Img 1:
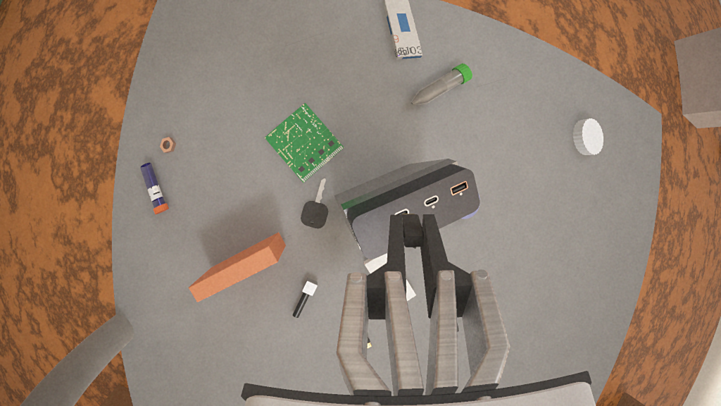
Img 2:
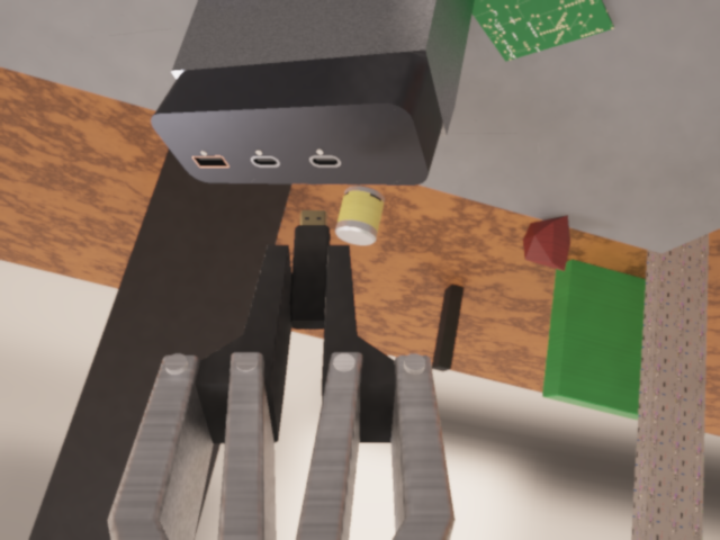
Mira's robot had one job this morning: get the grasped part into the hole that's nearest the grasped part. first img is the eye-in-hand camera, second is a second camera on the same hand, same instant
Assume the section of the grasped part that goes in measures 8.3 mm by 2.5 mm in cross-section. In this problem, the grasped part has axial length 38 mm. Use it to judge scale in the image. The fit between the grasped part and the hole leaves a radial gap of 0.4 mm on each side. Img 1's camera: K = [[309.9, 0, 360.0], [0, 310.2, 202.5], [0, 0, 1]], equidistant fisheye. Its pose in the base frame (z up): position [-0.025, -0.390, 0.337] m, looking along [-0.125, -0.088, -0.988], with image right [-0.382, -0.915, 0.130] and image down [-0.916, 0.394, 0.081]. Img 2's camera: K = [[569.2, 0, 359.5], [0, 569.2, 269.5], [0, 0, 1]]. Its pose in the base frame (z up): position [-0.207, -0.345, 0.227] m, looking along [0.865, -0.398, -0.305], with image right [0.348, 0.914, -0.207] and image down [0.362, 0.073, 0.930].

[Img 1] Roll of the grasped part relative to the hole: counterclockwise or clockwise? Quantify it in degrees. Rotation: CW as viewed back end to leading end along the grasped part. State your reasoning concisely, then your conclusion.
Across its leading end, its midline runs from [401, 215] to [415, 215]
Matched to the hole, that would run from [402, 217] to [414, 213]
So it's rolled about 19° clockwise
Answer: clockwise, 19°
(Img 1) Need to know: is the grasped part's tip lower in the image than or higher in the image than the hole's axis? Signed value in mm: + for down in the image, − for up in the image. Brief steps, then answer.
Leading end at [408, 215], hole at [401, 214]
Gap along the axis ≈ 16.5 mm
Pushed straight in, it lands at [399, 207]
Its miss has a component of 7.1 px up in the image
Scale that way ≈ 1.47 px/mm
Offset = 7.1 / 1.47 = 4.8 mm
Answer: -4.8
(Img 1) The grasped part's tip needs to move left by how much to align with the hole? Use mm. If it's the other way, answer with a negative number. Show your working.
Leading end at [408, 215], hole at [401, 214]
Gap along the axis ≈ 16.5 mm
Pushed straight in, it lands at [399, 207]
Its miss has a component of 2.2 px left
Scale that way ≈ 1.45 px/mm
Offset = 2.2 / 1.45 = 1.5 mm
Answer: -1.5
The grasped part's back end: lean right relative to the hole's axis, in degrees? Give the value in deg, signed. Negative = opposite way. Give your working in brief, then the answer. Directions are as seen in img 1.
Leading end at [408, 215]
30 mm back along its center line: [412, 235]
If it were straight, that would be at [428, 233]
The difference has a component of 15.2 px left
At about 1.8 px/mm, that's 15.2 / 1.8 = 8.4 mm
Its back end leans asin(8.4 / 30) = 16° that way, so its leading end points right
Answer: -16
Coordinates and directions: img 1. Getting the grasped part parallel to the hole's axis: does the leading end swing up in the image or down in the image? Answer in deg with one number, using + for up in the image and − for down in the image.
-1
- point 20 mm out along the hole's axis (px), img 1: [412, 224]
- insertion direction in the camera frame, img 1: [-0.21, -0.27, 0.94]
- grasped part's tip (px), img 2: [313, 212]
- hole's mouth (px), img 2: [325, 161]
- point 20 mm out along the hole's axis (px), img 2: [304, 210]
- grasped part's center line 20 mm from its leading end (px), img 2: [311, 267]
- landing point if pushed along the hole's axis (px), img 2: [329, 172]
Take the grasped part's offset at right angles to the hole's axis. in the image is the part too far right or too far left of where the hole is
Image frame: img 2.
too far right
